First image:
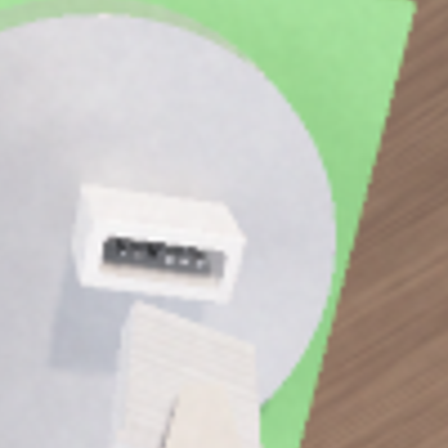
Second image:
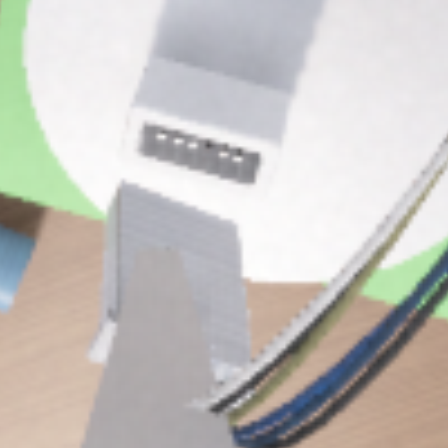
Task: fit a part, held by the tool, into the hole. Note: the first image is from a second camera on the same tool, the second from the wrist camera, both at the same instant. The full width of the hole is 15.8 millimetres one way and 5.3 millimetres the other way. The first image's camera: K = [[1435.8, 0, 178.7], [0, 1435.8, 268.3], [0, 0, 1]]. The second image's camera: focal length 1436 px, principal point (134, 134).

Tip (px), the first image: (188, 337)
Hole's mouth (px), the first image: (163, 262)
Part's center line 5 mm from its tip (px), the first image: (188, 360)
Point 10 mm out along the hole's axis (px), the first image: (176, 294)
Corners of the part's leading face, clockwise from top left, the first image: (135, 298), (256, 345), (240, 375), (120, 330)
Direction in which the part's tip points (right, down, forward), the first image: [0.02, -0.46, 0.89]
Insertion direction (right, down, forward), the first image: [-0.16, -0.38, 0.91]
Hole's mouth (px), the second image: (198, 154)
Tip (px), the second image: (173, 215)
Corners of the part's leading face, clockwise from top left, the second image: (121, 176), (240, 222), (224, 253), (105, 208)
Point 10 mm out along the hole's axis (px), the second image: (185, 199)
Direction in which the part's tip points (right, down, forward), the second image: [0.02, -0.46, 0.89]
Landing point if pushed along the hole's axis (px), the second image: (196, 137)
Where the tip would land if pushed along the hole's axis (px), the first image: (166, 280)

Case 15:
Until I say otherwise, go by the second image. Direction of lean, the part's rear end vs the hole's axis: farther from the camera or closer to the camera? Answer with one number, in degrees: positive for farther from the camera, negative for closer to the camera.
-7

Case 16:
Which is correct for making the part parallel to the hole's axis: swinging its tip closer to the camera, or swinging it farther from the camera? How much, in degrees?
7° closer

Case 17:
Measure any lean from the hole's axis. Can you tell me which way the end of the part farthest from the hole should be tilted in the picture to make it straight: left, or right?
Left

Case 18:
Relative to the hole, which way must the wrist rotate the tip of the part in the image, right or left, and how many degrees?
Right, 9 degrees

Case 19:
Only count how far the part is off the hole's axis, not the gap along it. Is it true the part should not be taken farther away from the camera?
No

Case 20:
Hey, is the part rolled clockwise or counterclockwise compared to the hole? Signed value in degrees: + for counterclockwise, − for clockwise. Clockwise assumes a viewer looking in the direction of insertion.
-11

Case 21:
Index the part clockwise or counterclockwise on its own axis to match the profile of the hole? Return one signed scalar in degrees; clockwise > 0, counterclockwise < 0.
-11

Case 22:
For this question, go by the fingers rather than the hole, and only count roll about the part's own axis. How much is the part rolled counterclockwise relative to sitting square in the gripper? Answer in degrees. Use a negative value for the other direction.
-24
